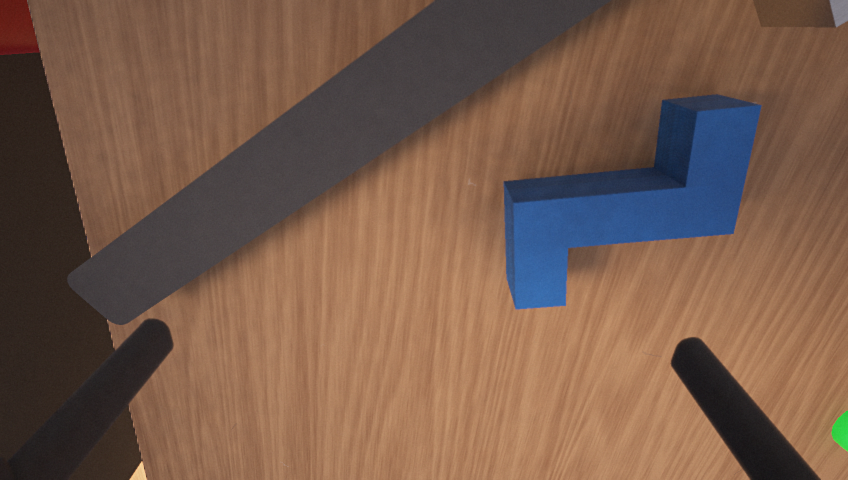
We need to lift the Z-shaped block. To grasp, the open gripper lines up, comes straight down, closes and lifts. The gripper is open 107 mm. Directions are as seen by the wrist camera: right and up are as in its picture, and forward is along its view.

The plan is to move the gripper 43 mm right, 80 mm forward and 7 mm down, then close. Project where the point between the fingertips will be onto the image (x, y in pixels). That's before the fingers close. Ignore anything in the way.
[530, 313]

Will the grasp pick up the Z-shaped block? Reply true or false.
false

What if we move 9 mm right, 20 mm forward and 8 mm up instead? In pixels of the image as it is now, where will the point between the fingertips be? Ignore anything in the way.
[457, 292]

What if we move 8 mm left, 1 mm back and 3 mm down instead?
[384, 354]

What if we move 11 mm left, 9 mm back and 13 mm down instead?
[367, 414]
